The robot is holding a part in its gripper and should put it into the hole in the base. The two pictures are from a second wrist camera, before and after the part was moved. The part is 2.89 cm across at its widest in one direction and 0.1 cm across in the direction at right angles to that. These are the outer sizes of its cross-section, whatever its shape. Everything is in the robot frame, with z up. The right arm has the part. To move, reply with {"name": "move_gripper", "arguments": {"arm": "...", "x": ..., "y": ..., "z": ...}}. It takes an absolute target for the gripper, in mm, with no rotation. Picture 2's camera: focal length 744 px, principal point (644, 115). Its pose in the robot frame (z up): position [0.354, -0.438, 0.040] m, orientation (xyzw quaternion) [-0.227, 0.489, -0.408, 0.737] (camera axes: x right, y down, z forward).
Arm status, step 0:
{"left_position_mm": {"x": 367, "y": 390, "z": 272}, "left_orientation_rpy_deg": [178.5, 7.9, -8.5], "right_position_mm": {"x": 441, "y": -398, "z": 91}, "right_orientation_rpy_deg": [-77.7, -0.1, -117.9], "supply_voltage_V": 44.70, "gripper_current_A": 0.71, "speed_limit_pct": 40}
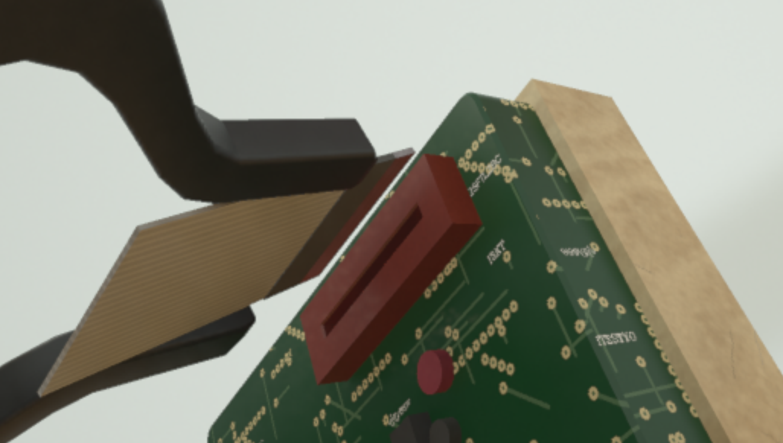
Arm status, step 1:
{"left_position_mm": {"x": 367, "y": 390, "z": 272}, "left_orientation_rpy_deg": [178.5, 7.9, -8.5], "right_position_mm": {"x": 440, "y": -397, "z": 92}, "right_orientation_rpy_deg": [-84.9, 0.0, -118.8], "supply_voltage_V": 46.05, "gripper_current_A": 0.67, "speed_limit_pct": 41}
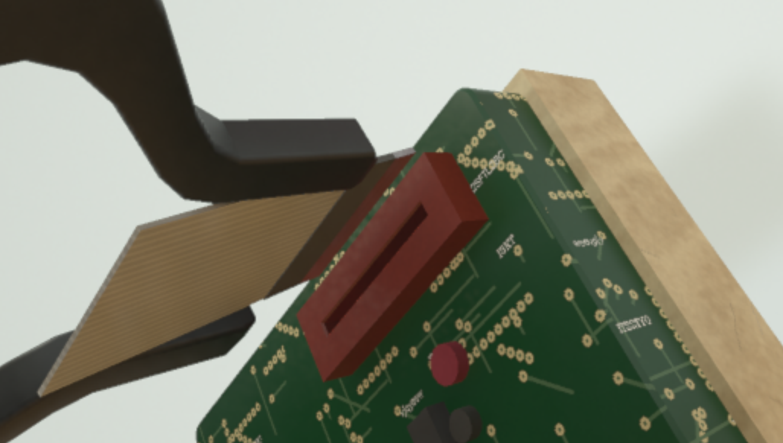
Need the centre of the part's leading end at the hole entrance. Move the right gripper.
{"name": "move_gripper", "arguments": {"arm": "right", "x": 445, "y": -392, "z": 86}}

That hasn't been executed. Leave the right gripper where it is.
{"name": "move_gripper", "arguments": {"arm": "right", "x": 440, "y": -397, "z": 92}}

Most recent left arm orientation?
[178.5, 7.9, -8.5]

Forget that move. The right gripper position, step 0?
{"x": 441, "y": -398, "z": 91}
